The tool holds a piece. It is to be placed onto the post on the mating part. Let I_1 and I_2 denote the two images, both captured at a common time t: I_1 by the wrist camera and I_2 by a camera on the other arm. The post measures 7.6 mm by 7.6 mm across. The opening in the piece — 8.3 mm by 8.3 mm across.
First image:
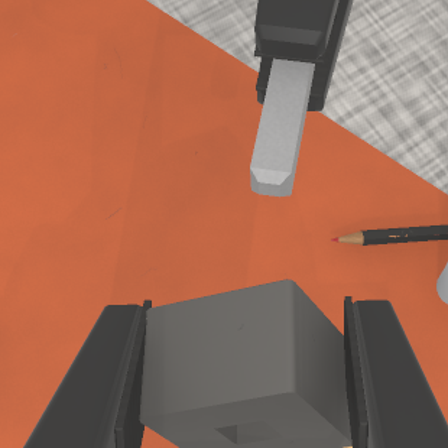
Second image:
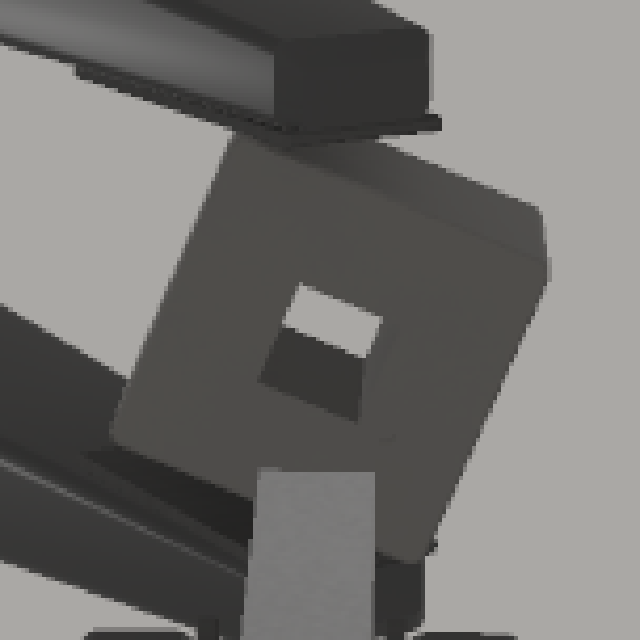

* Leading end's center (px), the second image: (329, 354)
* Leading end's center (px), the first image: (250, 325)
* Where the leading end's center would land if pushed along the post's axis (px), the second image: (317, 526)
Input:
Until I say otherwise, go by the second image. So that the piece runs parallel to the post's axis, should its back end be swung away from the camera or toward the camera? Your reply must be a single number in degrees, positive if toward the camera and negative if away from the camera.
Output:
10
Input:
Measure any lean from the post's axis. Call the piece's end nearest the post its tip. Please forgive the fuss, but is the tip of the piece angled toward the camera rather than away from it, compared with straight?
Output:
Yes
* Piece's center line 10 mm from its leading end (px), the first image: (249, 382)
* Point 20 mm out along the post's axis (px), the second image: (326, 379)
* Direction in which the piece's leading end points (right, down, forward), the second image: [-0.01, 0.18, -0.98]
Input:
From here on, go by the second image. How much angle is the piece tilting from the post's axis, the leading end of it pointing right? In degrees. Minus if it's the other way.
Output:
-1
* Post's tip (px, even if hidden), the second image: (317, 509)
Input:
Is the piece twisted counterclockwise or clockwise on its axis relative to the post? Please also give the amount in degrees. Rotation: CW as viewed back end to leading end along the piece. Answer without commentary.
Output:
Counterclockwise, 23°
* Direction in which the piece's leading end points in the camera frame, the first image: [-0.03, -0.80, 0.60]
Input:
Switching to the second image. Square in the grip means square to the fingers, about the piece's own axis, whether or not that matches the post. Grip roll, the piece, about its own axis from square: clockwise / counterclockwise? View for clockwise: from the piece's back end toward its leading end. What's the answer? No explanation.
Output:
Counterclockwise
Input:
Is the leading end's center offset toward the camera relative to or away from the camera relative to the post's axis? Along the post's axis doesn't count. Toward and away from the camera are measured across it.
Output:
Away
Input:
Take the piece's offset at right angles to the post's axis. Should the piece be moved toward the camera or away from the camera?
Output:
toward the camera
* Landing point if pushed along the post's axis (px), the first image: (276, 190)
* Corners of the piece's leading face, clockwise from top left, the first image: (143, 308), (292, 277), (349, 340), (214, 366)
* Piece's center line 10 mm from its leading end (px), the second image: (334, 320)
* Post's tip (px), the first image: (269, 189)
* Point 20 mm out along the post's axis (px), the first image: (250, 286)
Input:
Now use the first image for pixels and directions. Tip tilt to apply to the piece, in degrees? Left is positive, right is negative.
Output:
-10°
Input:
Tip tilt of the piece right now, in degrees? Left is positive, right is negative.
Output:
+10°
